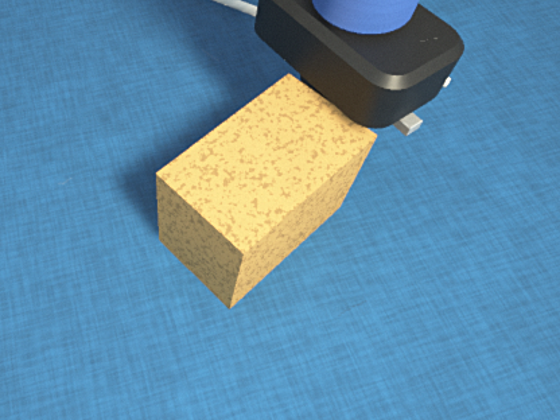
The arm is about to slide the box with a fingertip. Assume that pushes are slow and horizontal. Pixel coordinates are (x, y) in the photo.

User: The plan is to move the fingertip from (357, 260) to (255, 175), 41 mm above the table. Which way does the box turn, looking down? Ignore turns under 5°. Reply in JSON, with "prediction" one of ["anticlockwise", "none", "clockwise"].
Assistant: {"prediction": "none"}
